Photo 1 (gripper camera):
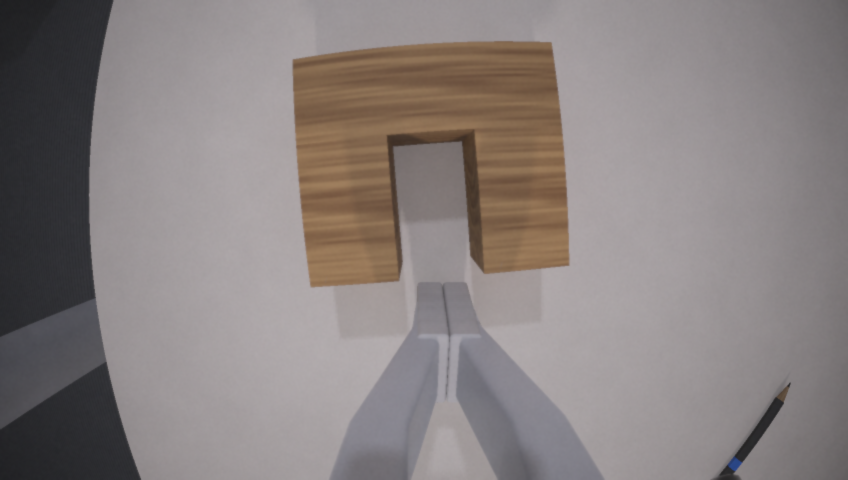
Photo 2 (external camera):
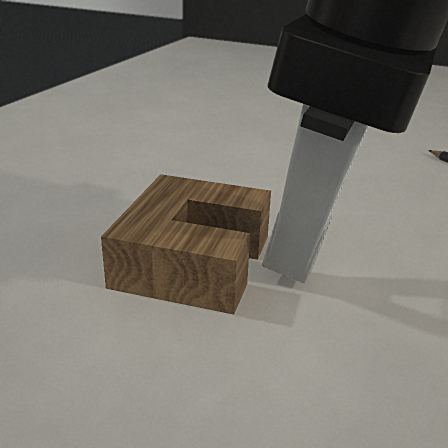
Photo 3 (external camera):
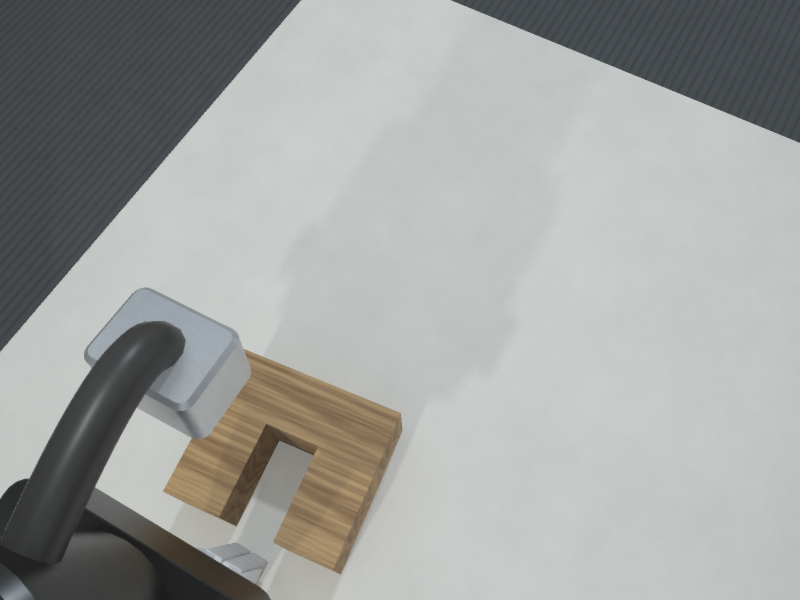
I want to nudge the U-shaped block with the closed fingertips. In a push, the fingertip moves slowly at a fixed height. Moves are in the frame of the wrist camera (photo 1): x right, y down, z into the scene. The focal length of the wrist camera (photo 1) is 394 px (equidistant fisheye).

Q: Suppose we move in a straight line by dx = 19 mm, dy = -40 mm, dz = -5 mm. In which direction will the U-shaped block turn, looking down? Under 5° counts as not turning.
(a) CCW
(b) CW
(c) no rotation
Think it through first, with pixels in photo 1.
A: The push goes from [441, 312] to [493, 207].
In photo 1, it goes mostly up.
The center of mass is at [430, 152].
The push's line passes right of the center of mass.
Pushing up, right of the center of mass, turns it counterclockwise.
Answer: a

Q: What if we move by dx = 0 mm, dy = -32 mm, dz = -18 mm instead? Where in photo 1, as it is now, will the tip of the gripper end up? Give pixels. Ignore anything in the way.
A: [443, 227]

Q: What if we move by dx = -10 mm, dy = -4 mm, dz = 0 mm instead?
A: [414, 302]

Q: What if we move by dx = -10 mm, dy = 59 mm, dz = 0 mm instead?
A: [416, 448]
